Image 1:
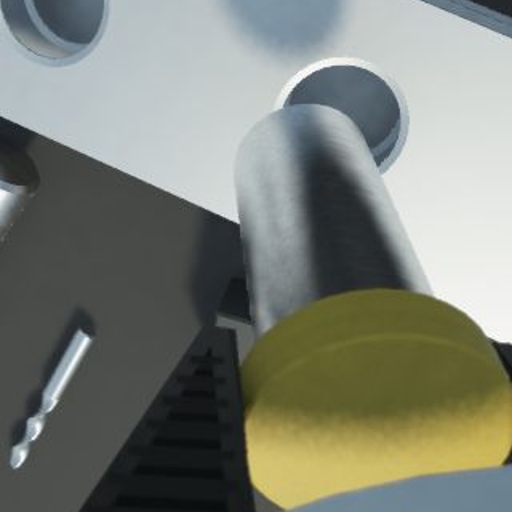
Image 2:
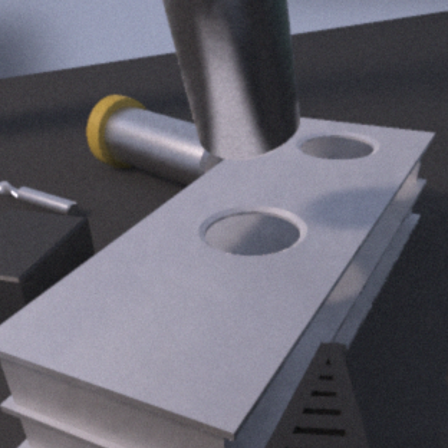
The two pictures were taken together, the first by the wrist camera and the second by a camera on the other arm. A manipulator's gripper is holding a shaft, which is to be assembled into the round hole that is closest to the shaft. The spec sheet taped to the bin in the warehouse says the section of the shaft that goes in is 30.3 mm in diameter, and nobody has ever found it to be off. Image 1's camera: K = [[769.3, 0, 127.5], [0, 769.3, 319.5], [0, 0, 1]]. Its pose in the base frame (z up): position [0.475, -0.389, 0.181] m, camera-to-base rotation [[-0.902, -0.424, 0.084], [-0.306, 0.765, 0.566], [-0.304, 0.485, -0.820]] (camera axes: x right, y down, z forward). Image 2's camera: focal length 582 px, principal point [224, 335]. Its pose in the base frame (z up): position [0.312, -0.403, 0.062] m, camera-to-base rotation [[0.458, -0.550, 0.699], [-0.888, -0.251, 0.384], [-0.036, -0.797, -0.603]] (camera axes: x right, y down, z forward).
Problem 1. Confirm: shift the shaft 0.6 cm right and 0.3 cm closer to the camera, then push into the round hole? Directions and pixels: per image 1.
Not yet. Swing the shaft's tail end 16° left and 4° closer to the camera, pivoting on its leading end. Then make that move, and guide it straight in.
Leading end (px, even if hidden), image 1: [298, 163]
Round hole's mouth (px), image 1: [338, 126]
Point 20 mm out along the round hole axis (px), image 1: [331, 150]
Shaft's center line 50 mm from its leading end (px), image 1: [333, 289]
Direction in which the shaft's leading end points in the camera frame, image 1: [0.05, -0.61, 0.79]
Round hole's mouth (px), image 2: [252, 229]
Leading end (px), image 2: [249, 133]
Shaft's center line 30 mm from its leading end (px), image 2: [230, 30]
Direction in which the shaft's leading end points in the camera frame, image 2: [0.20, 0.62, 0.76]
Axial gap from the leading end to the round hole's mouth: 2.8 cm
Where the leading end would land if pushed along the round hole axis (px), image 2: [250, 219]
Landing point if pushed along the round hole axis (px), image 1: [311, 129]
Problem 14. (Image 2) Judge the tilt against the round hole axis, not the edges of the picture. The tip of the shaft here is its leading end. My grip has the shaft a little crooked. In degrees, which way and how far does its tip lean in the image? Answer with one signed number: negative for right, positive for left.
-9°
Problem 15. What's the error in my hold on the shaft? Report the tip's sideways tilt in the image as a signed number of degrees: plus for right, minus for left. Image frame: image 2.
9°
